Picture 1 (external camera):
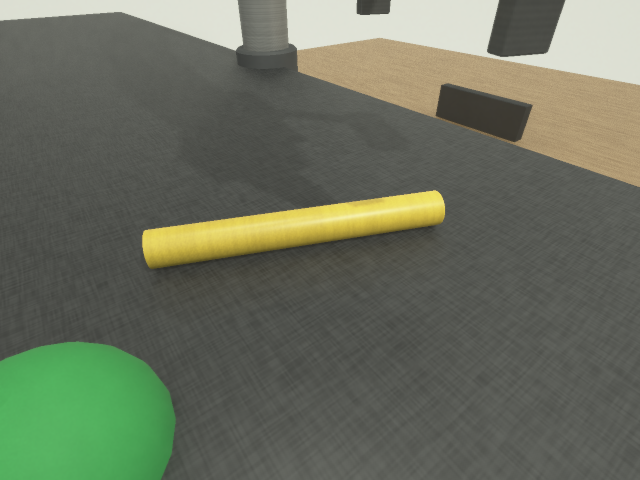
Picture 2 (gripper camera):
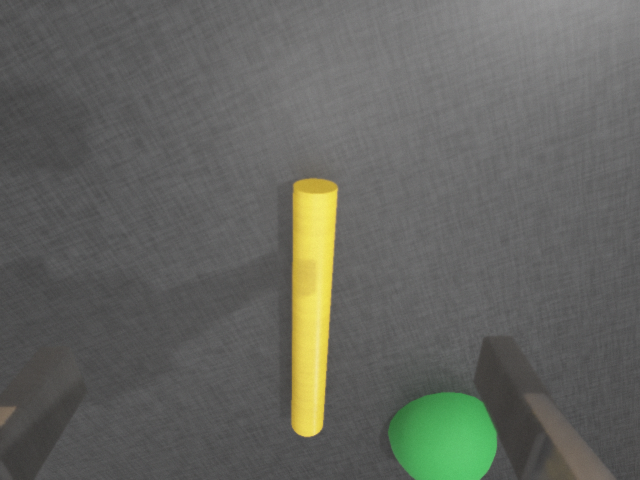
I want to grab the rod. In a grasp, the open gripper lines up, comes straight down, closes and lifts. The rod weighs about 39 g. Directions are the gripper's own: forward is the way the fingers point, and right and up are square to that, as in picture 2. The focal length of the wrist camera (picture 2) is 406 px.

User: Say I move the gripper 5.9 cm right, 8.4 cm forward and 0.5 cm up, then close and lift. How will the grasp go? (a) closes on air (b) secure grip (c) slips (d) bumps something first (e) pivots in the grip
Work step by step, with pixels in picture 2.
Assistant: Open fingertips: (308, 214) and (543, 210)
Their height above the table: 1.2 cm
Way in: a finger hits the rod at (307, 236).
Answer: d

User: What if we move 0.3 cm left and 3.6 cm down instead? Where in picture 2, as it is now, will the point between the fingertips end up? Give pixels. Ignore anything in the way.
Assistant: (276, 452)

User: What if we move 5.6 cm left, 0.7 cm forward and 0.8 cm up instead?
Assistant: (69, 329)

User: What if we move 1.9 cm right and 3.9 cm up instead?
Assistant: (355, 227)

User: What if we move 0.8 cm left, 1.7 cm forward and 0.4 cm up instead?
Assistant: (256, 312)
